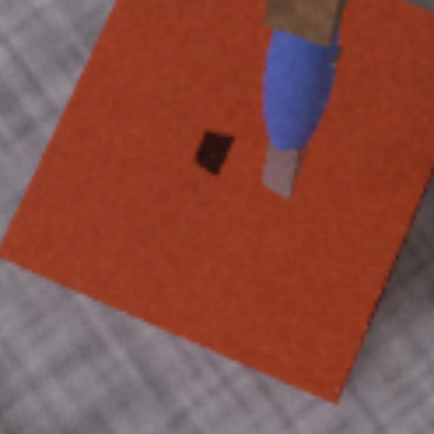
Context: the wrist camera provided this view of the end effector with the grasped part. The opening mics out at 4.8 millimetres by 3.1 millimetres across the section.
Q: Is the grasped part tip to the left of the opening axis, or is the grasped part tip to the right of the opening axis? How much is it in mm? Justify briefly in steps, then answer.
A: Bottom at [281, 178], opening at [212, 150]
Gap along the axis ≈ 11.7 mm
Pushed straight in, it lands at [289, 194]
Its miss has a component of 77.4 px right
Scale that way ≈ 9.84 px/mm
Offset = 77.4 / 9.84 = 7.9 mm
So: 7.9 mm right
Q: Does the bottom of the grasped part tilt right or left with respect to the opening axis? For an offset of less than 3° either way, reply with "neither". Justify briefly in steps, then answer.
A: Bottom at [281, 178]
30 mm back along its center line: [308, 23]
If it were straight, that would be at [256, 123]
The difference has a component of 48.8 px right
At about 12.45 px/mm, that's 48.8 / 12.45 = 3.9 mm
Its upper end leans asin(3.9 / 30) = 7° that way, so its bottom points left
So: left
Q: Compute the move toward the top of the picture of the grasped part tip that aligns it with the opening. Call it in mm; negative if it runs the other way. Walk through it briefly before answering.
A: Bottom at [281, 178], opening at [212, 150]
Gap along the axis ≈ 11.7 mm
Pushed straight in, it lands at [289, 194]
Its miss has a component of 44.6 px toward the bottom of the picture
Scale that way ≈ 9.8 px/mm
Offset = 44.6 / 9.8 = 4.6 mm
So: 4.6
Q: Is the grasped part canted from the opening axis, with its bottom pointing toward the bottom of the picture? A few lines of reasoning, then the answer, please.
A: Bottom at [281, 178]
30 mm back along its center line: [308, 23]
If it were straight, that would be at [256, 123]
The difference has a component of 104.1 px toward the top of the picture
At about 12.23 px/mm, that's 104.1 / 12.23 = 8.5 mm
Its upper end leans asin(8.5 / 30) = 16° that way, so its bottom points toward the bottom of the picture
So: yes
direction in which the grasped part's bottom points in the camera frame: [-0.12, 0.52, 0.85]
